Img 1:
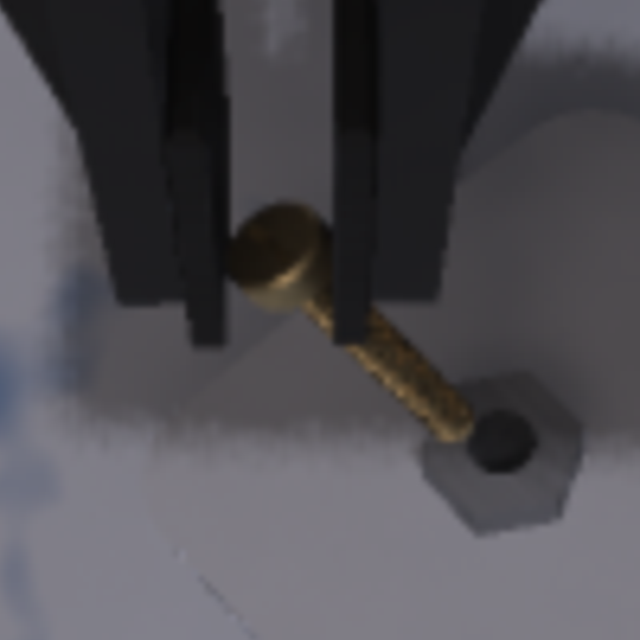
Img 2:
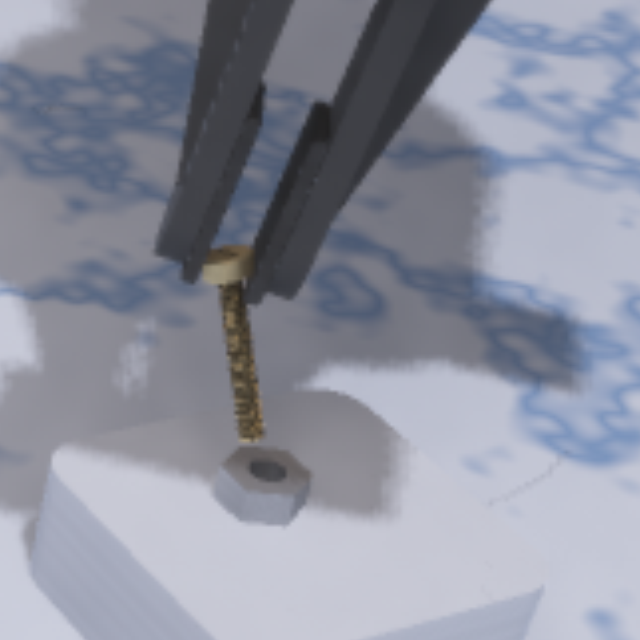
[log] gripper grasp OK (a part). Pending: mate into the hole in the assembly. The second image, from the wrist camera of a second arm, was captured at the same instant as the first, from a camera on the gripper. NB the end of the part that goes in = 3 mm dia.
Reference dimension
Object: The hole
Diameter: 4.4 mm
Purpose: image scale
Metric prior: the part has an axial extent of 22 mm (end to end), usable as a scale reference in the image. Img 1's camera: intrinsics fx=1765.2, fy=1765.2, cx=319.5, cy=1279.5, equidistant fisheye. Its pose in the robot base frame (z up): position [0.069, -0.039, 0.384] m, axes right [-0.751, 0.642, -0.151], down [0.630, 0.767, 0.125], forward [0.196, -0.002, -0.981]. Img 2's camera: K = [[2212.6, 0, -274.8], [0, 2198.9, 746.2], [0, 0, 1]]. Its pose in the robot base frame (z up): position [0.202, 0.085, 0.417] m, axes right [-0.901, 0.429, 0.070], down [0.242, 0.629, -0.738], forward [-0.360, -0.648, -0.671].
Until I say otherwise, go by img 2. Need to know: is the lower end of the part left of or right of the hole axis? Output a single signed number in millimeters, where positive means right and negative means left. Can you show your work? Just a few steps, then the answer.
Bottom at [251, 437], hole at [267, 470]
Gap along the axis ≈ 3.8 mm
Pushed straight in, it lands at [244, 465]
Its miss has a component of 23.6 px left
Scale that way ≈ 8.95 px/mm
Offset = 23.6 / 8.95 = 2.6 mm
So: -2.6

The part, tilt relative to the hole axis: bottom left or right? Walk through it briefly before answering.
Bottom at [251, 437]
20 mm back along its center line: [229, 270]
If it were straight, that would be at [294, 282]
The difference has a component of 67.2 px left
At about 9.44 px/mm, that's 67.2 / 9.44 = 7.1 mm
Its top leans asin(7.1 / 20) = 21° that way, so its bottom points right
So: Right

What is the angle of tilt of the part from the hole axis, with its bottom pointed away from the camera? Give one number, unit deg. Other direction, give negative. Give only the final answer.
-7
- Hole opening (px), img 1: [501, 442]
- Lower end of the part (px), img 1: [454, 421]
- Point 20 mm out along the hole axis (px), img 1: [479, 317]
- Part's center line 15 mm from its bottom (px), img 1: [335, 305]
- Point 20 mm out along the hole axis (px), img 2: [310, 318]
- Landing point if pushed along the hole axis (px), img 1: [458, 442]

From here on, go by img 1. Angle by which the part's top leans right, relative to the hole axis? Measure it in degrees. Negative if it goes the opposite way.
-19

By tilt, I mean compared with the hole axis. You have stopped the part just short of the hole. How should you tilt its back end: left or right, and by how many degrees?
Right, 19°
